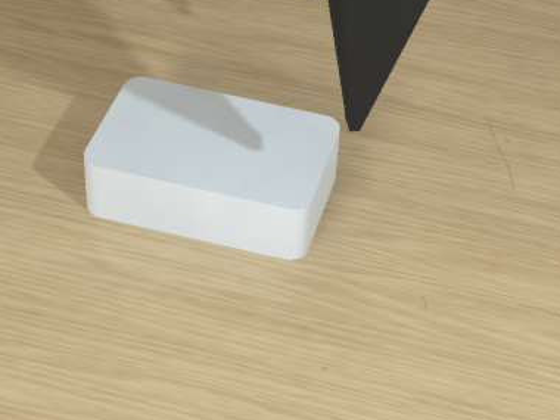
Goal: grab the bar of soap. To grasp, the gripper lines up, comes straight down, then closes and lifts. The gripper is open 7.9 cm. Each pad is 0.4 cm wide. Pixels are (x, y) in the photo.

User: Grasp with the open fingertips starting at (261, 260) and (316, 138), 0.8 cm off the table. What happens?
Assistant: It's held firmly, and lifts cleanly.
